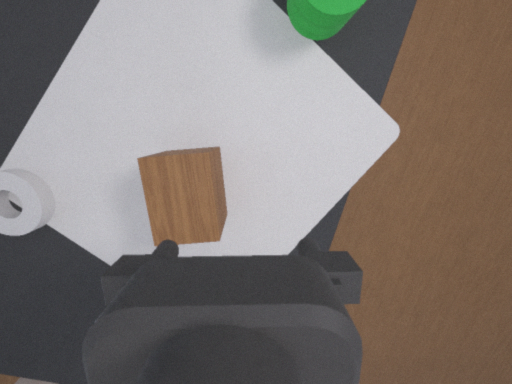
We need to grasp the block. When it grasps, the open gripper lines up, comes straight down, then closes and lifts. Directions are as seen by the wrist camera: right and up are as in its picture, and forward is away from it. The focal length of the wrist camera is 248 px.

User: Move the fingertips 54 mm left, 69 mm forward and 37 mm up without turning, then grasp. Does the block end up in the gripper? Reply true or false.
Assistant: true

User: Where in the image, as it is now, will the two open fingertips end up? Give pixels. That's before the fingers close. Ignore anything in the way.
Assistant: [144, 193] and [228, 192]

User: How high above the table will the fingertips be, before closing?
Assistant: 46 mm

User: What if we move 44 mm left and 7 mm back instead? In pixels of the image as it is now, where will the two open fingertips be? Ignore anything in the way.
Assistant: [107, 252] and [230, 250]

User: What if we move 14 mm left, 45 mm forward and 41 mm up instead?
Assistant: [179, 189] and [271, 188]

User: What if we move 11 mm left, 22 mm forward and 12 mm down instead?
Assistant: [173, 258] and [277, 256]

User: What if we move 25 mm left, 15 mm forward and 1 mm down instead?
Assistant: [152, 246] and [259, 244]
